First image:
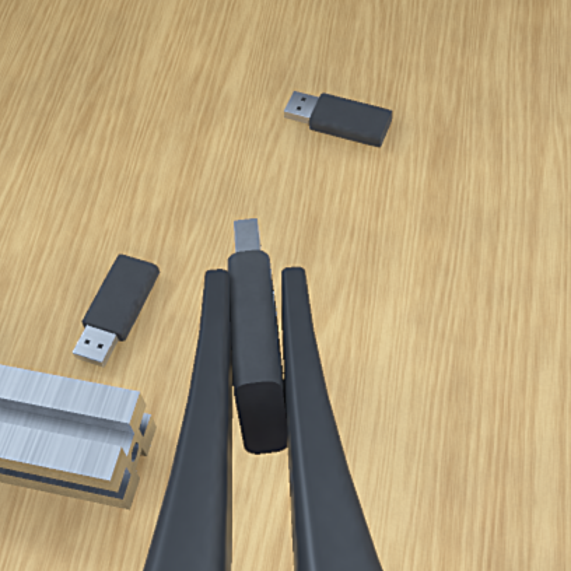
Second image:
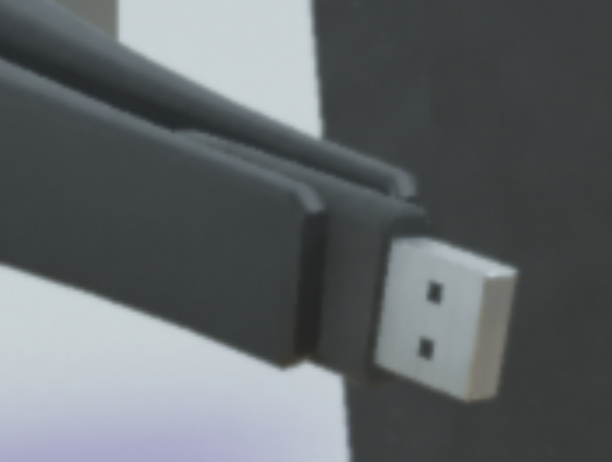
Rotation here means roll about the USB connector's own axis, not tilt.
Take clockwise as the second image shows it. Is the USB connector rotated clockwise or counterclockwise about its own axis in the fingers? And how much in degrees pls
clockwise, 5 degrees
